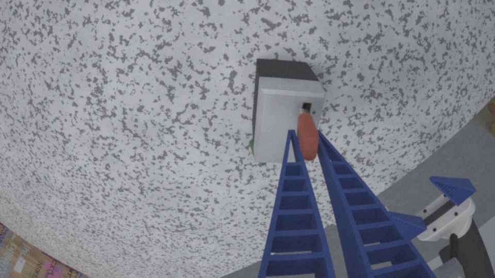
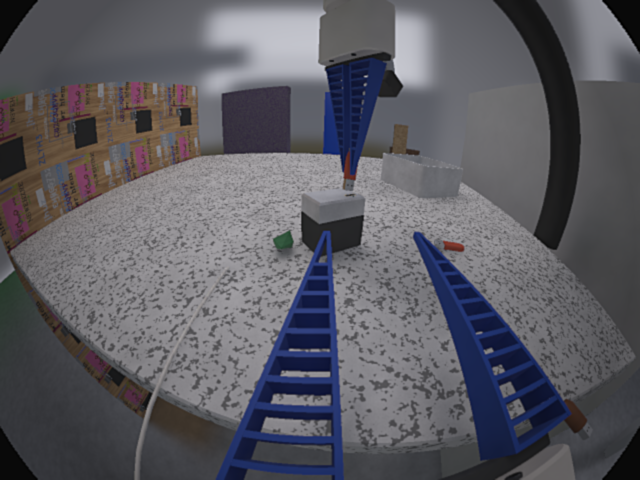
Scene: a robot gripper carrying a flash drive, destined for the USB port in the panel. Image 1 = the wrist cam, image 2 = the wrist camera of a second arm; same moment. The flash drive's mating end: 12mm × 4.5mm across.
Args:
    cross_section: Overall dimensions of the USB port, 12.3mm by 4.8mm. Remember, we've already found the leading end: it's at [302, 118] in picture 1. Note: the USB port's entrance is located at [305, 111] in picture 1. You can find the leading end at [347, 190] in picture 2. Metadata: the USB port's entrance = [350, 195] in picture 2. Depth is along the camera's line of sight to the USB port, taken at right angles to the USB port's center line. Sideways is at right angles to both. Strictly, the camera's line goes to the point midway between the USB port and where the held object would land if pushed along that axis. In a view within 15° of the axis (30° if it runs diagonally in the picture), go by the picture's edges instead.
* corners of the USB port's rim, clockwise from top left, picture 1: [303, 102], [311, 103], [307, 120], [300, 120]
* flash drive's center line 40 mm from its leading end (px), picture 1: [310, 148]
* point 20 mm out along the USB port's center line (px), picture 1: [313, 130]
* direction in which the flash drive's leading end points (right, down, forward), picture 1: [0.13, -0.40, 0.91]
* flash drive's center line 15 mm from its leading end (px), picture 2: [349, 176]
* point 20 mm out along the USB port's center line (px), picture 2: [351, 176]
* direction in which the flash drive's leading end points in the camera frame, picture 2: [-0.14, 0.95, 0.27]
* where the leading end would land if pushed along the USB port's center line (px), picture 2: [347, 194]
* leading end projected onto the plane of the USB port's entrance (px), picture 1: [301, 114]

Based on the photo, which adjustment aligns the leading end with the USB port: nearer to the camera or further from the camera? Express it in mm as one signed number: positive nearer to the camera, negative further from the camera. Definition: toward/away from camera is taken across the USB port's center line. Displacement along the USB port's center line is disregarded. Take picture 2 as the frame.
1

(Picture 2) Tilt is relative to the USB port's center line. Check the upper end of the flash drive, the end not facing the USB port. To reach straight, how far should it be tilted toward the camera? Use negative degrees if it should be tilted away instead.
14°

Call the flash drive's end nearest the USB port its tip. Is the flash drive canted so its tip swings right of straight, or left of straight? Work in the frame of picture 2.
Left

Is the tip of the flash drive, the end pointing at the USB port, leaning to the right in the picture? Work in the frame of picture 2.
No

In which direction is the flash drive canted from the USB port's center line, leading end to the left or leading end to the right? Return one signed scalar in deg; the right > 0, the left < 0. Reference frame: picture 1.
1
